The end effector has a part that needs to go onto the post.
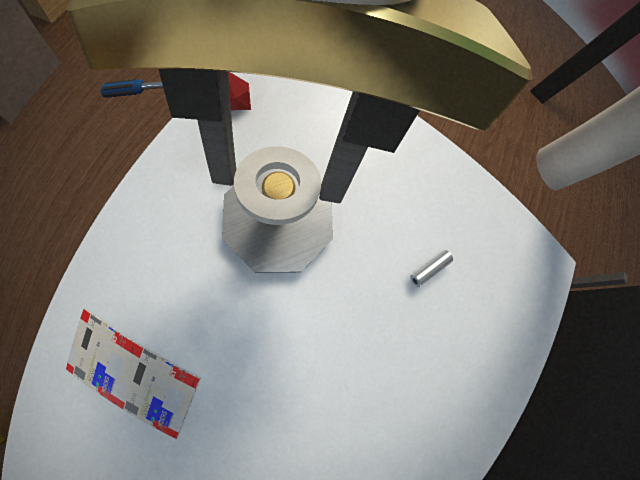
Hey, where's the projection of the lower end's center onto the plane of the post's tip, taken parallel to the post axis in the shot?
(276, 201)
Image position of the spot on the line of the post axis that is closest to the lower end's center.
(280, 169)
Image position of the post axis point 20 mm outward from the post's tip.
(279, 175)
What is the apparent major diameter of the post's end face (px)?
29
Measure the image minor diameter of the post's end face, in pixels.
27
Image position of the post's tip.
(278, 185)
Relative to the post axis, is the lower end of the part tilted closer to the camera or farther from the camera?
Closer
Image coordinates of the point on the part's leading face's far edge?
(280, 153)
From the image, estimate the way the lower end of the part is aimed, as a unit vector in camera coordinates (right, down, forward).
[-0.17, 0.37, 0.92]
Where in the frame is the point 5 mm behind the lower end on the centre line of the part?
(277, 182)
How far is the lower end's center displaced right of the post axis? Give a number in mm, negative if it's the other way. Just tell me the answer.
-0.9
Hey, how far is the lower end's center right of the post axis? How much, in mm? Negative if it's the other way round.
-0.9
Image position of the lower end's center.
(277, 186)
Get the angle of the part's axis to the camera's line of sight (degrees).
32
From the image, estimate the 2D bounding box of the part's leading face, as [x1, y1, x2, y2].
[234, 153, 318, 225]
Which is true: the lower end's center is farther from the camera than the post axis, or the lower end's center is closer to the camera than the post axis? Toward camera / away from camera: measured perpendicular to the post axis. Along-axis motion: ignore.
Closer
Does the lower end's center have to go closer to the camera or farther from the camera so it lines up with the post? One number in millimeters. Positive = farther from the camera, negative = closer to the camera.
11.5
